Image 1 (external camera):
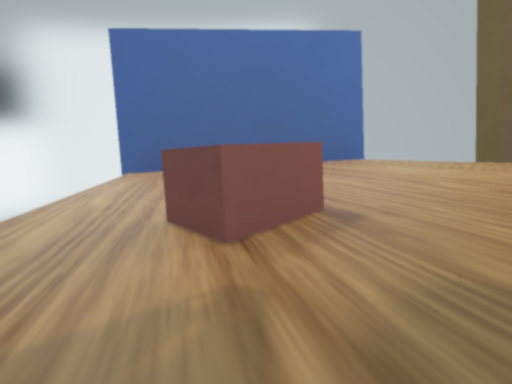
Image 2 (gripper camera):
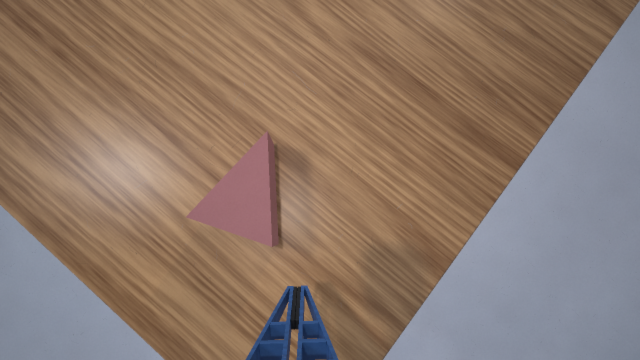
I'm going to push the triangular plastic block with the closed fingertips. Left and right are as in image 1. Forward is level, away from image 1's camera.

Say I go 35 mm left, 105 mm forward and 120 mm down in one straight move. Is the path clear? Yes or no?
No
